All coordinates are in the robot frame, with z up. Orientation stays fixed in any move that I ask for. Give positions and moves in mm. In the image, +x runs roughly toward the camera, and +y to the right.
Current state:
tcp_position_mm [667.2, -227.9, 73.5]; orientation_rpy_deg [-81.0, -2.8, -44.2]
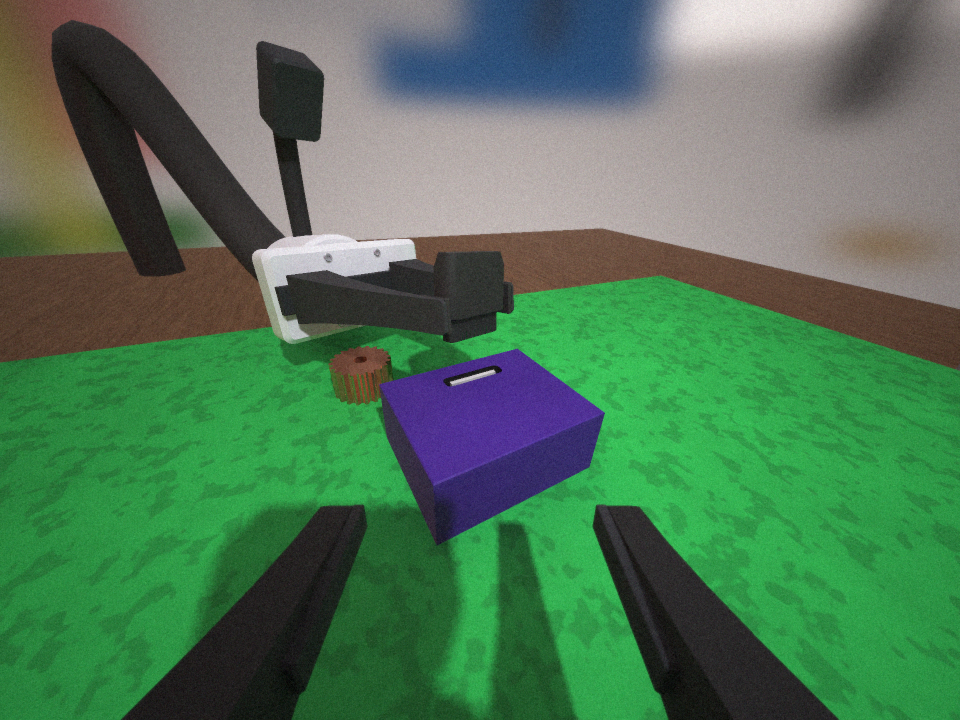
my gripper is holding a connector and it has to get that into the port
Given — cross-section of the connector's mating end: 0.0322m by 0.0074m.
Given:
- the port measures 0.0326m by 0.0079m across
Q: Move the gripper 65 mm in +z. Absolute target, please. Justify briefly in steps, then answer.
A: Now at [667.2, -227.9, 73.5]
Move by [0.0, 0.0, 65.0]
x: 667.2 + 0.0 = 667.2
y: -227.9 + 0.0 = -227.9
z: 73.5 + 65.0 = 138.5
Final answer: [667.2, -227.9, 138.5]
